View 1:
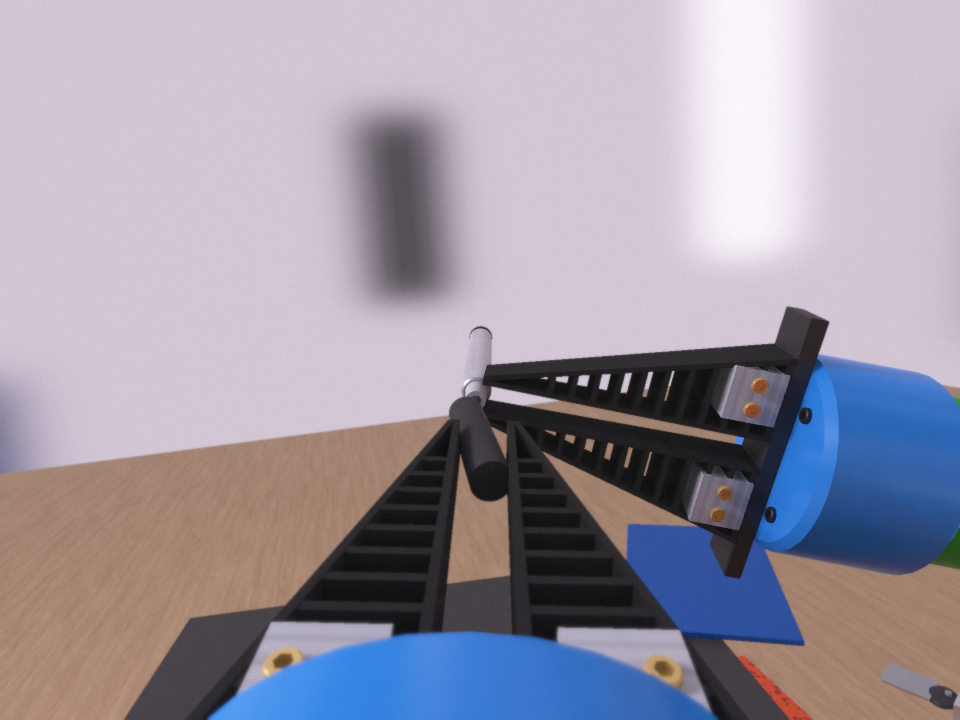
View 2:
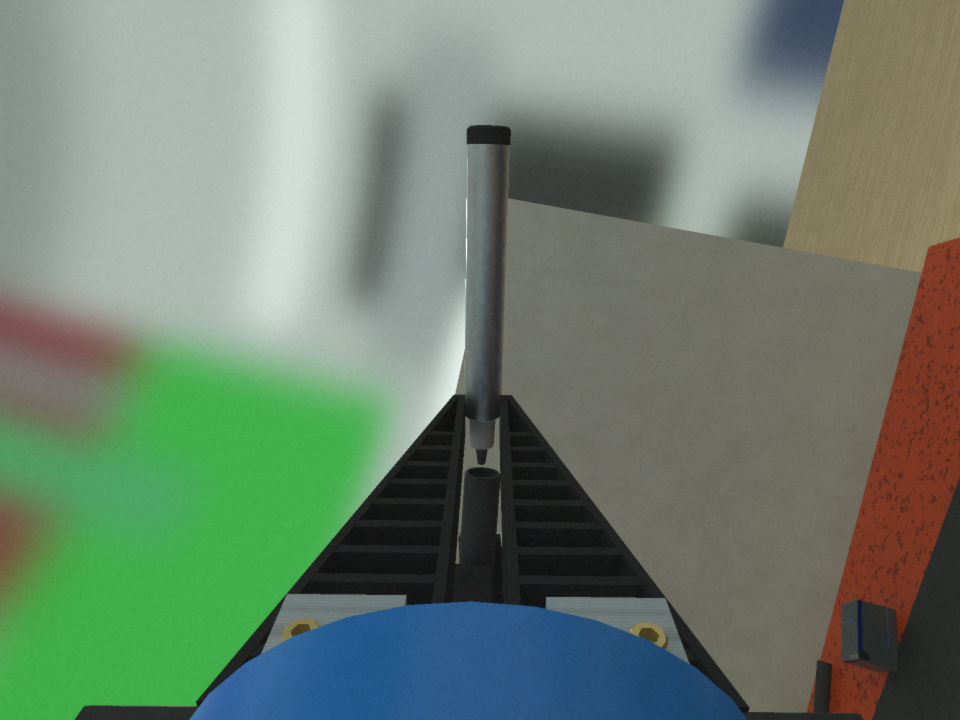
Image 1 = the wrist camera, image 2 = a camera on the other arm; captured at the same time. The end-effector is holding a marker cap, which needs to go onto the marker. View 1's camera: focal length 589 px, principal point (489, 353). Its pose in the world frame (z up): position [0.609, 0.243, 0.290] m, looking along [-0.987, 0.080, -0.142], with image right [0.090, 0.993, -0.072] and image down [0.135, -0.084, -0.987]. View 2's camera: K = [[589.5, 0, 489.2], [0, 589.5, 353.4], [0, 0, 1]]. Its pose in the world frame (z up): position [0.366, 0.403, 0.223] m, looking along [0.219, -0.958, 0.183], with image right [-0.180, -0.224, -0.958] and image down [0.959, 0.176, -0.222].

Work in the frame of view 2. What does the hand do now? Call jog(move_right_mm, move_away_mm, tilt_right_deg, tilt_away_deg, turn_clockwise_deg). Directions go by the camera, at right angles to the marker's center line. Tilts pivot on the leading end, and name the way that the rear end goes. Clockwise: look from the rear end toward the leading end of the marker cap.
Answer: jog(-0.4, -2.7, 2, 10, 0)
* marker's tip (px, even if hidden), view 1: (475, 407)
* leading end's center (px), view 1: (465, 412)
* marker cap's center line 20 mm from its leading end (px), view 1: (475, 438)
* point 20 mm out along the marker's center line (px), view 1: (473, 433)
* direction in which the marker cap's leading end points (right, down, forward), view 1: [-0.17, -0.26, 0.95]
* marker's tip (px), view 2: (481, 463)
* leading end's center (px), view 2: (482, 472)
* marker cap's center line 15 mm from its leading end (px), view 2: (479, 523)
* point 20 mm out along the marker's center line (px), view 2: (480, 526)
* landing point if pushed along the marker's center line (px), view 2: (483, 458)
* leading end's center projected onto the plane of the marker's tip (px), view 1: (466, 407)

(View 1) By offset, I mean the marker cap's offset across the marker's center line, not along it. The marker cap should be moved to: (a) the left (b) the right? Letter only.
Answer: b

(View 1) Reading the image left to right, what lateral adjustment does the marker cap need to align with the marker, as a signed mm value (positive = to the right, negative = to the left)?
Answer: +2.7 mm
